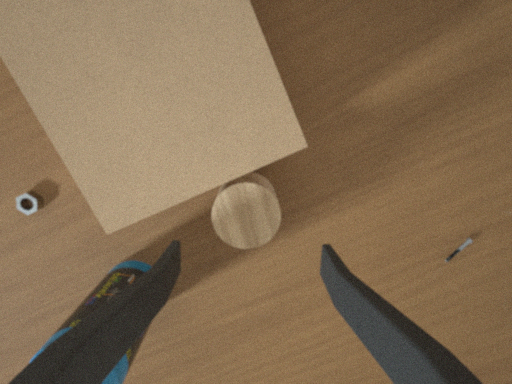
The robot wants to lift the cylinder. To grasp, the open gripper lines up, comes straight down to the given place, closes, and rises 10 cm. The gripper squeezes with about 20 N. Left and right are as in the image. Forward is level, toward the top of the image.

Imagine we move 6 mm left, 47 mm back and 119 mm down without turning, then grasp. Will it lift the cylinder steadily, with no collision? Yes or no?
No
